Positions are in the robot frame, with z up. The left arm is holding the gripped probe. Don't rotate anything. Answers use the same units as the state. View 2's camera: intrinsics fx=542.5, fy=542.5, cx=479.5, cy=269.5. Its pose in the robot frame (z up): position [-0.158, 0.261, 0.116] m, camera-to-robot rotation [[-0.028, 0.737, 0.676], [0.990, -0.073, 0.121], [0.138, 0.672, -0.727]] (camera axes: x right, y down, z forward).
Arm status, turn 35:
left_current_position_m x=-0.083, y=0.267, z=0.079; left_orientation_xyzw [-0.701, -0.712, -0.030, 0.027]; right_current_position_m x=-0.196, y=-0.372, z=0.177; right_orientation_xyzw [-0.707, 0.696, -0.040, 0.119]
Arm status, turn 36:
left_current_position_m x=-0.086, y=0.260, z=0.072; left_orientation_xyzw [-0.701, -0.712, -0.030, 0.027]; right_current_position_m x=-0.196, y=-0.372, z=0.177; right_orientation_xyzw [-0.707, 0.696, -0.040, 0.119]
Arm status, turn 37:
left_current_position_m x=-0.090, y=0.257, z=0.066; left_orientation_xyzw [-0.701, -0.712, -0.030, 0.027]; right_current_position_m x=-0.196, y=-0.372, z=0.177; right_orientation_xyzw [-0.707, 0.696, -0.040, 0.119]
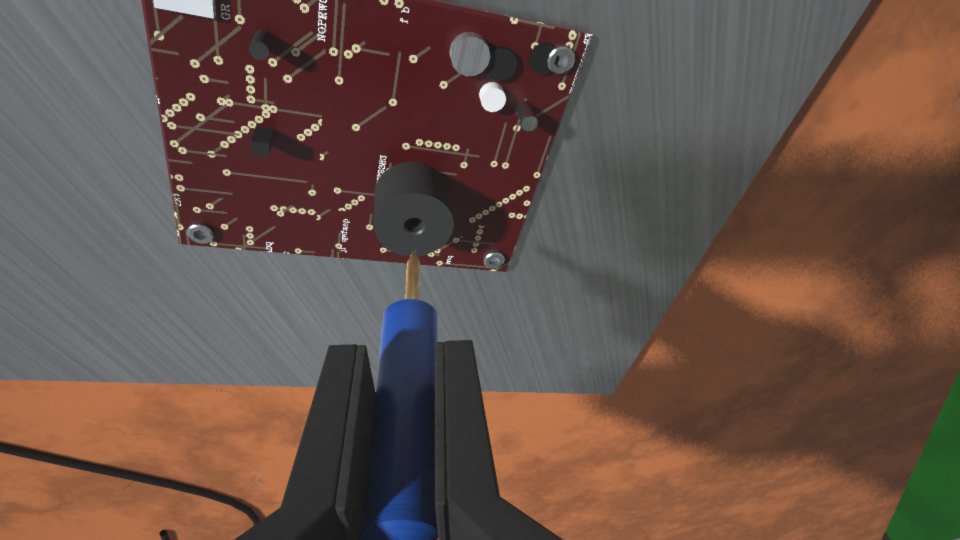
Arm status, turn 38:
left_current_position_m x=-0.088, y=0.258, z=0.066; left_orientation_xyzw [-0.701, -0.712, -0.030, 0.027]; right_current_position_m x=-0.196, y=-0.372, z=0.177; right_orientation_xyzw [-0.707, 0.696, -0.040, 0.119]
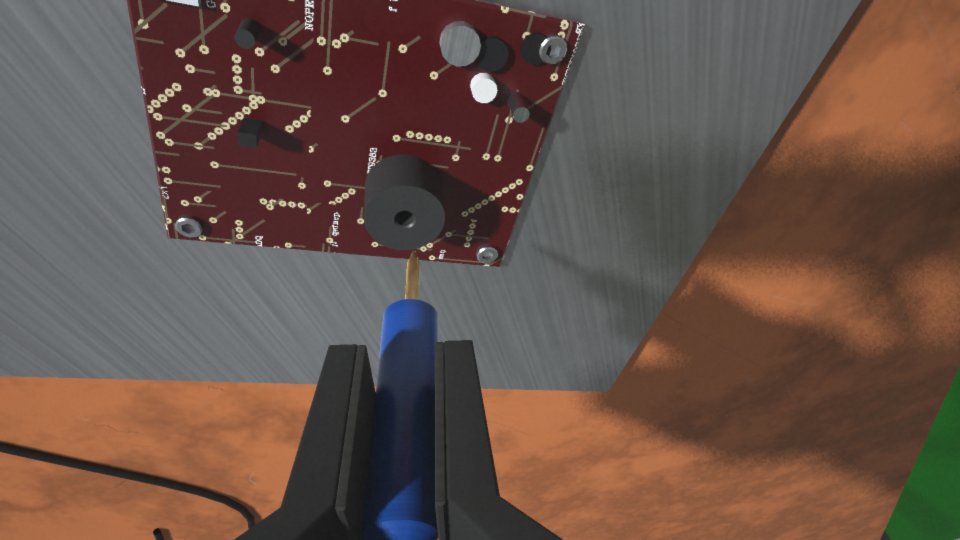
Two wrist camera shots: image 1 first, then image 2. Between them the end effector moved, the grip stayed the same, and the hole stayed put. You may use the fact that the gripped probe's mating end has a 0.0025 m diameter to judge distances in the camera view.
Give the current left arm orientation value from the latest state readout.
[-0.701, -0.712, -0.030, 0.027]
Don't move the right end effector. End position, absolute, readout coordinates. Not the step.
x=-0.196, y=-0.372, z=0.177
